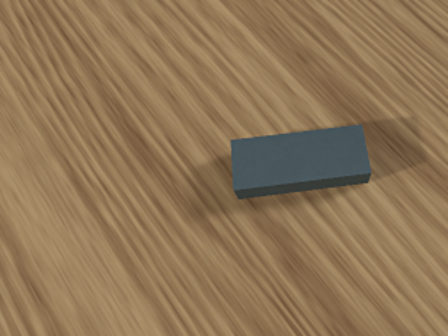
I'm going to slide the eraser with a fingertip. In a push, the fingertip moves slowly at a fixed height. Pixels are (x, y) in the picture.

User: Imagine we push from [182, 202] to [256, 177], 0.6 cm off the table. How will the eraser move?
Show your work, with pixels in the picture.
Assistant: In the picture, it goes mostly right.
The center of mass is at [300, 161].
The push's line passes through the center of mass.
Pushing right, through the center of mass, slides it with almost no turn.
Answer: It slides along with almost no turn.
